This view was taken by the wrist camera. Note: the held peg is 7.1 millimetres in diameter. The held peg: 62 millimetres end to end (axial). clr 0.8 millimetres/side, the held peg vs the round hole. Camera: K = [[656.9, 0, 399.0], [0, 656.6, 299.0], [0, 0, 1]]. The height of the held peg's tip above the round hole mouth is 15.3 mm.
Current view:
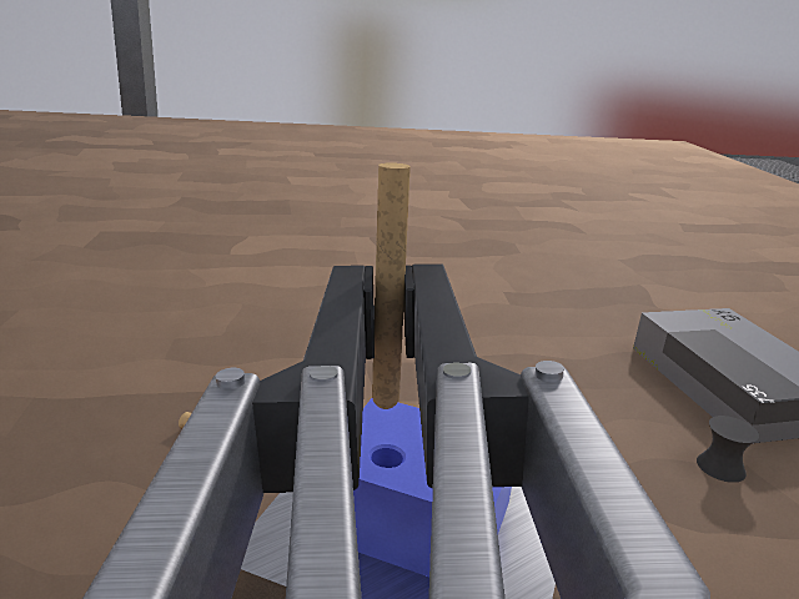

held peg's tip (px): x=385, y=407
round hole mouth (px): x=387, y=455
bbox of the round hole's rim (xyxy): [371, 445, 403, 466]
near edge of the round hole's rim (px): x=386, y=465
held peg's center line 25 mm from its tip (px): x=388, y=318
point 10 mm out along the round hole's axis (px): x=389, y=424
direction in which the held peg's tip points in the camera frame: [-0.04, 0.93, 0.36]
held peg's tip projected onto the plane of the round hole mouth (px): x=382, y=455
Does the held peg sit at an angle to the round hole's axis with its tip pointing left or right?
right
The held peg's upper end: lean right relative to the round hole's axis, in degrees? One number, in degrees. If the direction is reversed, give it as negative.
-2
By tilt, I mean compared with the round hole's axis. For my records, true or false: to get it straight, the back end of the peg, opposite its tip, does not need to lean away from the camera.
True
